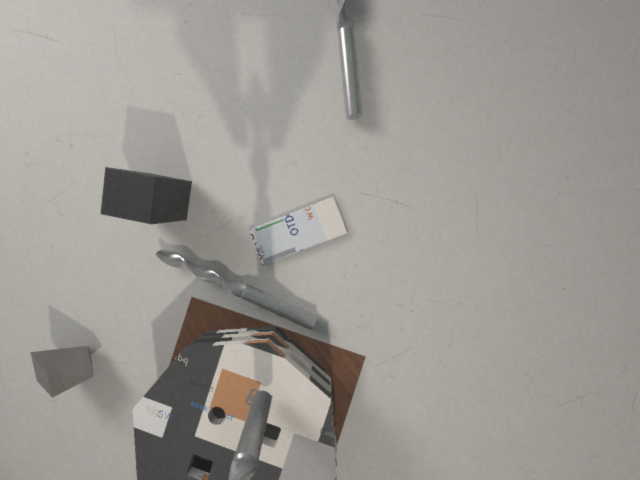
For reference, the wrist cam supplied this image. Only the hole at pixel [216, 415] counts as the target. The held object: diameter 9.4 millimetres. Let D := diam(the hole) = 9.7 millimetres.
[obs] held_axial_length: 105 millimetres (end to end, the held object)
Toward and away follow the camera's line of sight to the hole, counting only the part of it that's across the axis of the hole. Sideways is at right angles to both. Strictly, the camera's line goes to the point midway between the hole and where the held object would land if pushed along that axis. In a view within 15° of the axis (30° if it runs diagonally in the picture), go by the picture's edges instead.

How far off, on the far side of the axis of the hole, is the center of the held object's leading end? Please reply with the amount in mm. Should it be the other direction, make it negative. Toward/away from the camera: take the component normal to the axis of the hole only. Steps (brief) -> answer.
Leading end at [262, 398], hole at [216, 415]
Gap along the axis ≈ 6.8 mm
Pushed straight in, it lands at [265, 392]
Its miss has a component of 45.3 px towards the camera
Scale that way ≈ 1.87 px/mm
Offset = 45.3 / 1.87 = 24.2 mm
Answer: -24.2
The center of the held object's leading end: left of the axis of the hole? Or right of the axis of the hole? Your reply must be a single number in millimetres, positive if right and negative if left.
16.3
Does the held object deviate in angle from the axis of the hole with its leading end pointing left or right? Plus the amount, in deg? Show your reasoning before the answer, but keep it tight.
Leading end at [262, 398]
50 mm back along its center line: [242, 472]
If it were straight, that would be at [232, 465]
The difference has a component of 12.4 px right
At about 2.82 px/mm, that's 12.4 / 2.82 = 4.4 mm
Its tail end leans asin(4.4 / 50) = 5° that way, so its leading end points left
Answer: left, 5°
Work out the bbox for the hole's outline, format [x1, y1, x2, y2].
[207, 406, 225, 425]
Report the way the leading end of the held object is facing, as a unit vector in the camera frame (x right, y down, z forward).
[-0.02, -0.03, 1.00]
